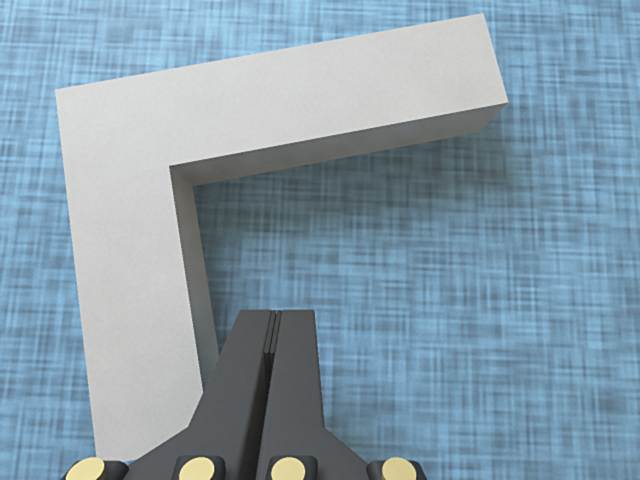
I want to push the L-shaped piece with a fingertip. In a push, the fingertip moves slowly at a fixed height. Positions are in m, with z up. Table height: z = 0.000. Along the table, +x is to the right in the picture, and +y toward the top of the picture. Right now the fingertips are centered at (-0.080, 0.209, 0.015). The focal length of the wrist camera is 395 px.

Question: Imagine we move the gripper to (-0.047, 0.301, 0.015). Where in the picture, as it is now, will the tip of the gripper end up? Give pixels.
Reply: (394, 12)

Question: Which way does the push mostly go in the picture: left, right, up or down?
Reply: up

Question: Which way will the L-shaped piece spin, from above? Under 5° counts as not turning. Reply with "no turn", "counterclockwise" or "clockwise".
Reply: counterclockwise
